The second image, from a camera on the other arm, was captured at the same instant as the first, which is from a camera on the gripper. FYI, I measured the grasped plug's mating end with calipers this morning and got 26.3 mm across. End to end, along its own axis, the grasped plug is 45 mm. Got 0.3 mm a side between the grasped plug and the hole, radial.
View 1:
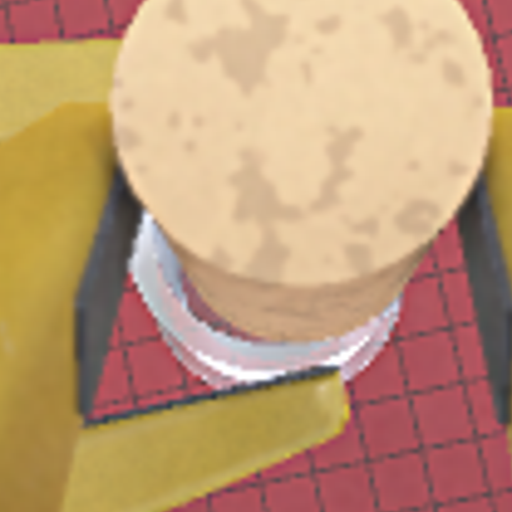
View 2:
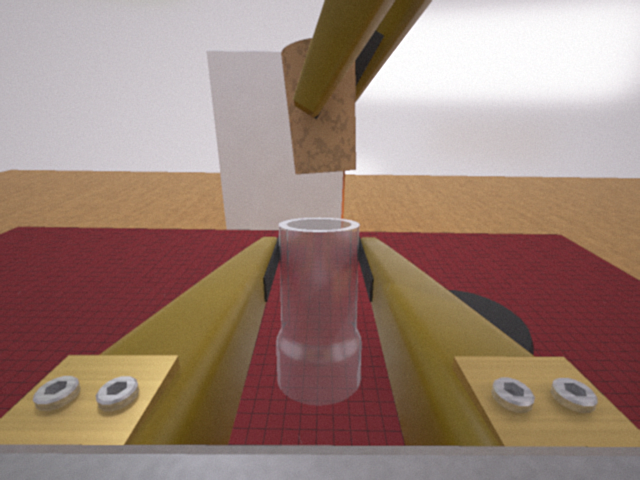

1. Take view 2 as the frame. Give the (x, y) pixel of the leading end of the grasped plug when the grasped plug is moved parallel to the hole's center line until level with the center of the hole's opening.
(325, 222)

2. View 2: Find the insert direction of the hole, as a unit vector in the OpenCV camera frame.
[0.00, 0.98, 0.22]

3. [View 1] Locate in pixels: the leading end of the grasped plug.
(299, 220)

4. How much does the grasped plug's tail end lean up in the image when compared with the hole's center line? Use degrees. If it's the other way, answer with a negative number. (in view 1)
+4

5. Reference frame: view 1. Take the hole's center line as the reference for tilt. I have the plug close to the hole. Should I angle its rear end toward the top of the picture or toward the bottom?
Bottom

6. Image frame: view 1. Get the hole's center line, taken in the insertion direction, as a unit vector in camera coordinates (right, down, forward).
[0.01, 0.19, 0.98]

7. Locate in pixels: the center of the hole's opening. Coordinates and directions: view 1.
(270, 225)

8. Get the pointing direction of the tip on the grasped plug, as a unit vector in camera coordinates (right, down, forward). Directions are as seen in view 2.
[0.07, 0.98, 0.21]

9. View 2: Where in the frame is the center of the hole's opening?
(319, 223)

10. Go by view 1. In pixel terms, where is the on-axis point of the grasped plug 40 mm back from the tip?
(301, 115)

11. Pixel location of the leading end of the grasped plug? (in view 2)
(325, 172)

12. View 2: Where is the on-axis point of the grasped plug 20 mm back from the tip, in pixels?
(322, 120)

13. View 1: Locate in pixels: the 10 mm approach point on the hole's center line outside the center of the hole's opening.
(269, 214)

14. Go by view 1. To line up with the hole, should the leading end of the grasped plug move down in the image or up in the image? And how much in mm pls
Up, 2 mm

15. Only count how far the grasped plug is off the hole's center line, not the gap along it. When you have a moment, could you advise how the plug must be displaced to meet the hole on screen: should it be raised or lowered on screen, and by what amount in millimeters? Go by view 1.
Raised, 2 mm

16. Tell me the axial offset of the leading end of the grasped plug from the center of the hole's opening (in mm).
21 mm

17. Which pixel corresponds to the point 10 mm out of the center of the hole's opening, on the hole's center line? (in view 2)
(319, 199)

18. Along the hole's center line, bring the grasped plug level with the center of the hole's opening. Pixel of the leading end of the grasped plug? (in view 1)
(298, 243)

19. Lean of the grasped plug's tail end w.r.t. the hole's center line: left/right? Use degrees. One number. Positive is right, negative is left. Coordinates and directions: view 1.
0

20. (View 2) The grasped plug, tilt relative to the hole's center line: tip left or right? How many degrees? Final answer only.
Right, 4°
